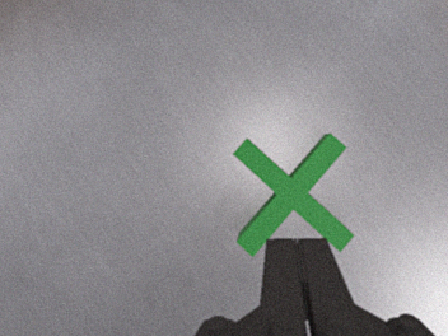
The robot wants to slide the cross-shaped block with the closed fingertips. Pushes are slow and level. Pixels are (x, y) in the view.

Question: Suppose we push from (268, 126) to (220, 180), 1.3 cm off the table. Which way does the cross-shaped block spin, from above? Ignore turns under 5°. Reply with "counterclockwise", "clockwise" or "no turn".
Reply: counterclockwise
